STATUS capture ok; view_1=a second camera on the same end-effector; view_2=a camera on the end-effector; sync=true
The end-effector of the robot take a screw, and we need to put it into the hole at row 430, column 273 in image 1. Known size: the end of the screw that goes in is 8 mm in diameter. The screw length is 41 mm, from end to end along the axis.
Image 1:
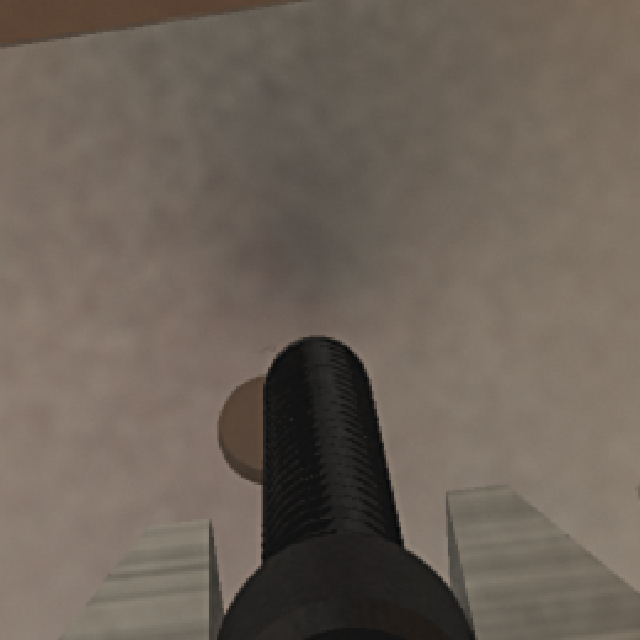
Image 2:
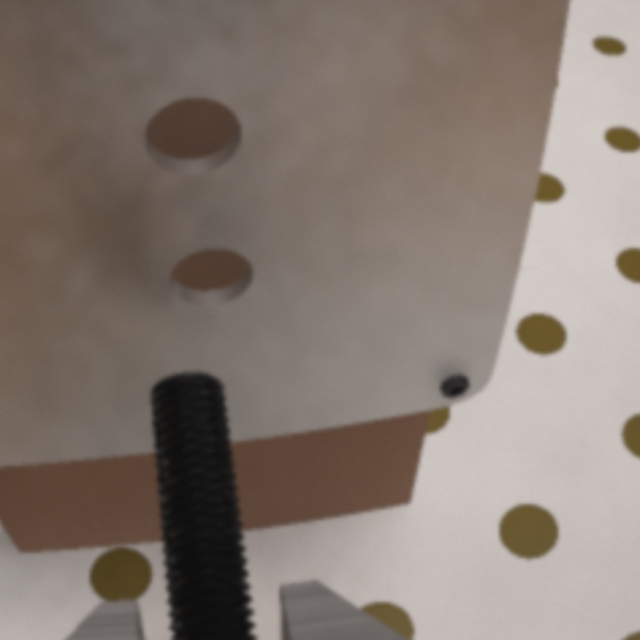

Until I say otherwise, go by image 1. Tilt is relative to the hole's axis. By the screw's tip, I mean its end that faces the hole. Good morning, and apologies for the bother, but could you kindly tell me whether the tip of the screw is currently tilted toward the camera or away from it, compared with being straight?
Away

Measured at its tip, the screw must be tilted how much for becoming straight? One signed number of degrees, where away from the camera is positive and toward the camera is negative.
-5°

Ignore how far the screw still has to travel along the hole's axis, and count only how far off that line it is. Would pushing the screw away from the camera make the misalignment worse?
No

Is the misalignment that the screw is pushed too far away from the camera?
No

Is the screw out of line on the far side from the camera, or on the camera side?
On the camera side, 7.2 mm.

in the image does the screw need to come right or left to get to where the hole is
left

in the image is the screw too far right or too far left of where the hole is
too far right

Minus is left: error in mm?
3.5 mm
